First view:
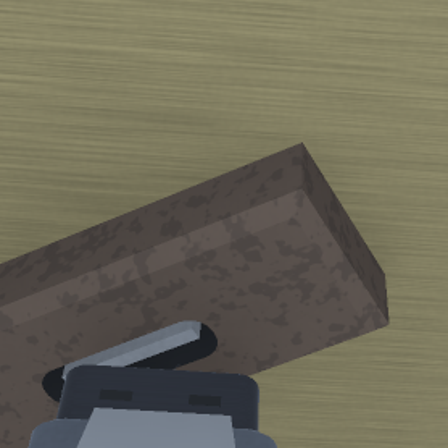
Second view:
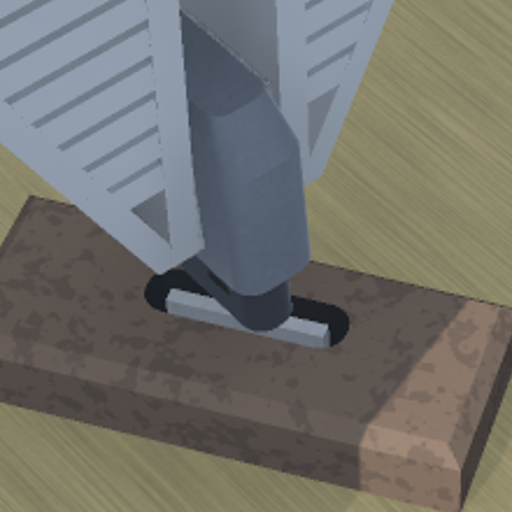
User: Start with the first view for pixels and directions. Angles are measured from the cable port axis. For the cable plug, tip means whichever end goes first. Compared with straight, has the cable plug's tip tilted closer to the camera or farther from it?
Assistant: Farther from the camera.
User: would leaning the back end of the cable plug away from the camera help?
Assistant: yes
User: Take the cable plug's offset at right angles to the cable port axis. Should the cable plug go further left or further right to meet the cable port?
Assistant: left
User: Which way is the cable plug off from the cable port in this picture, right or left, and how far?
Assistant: Right, 4 mm
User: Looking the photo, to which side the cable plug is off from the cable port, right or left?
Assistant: Right
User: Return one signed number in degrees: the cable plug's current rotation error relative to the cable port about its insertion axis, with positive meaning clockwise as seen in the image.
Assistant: 33
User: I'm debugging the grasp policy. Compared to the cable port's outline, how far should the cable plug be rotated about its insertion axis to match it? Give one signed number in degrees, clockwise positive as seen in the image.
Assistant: -33°
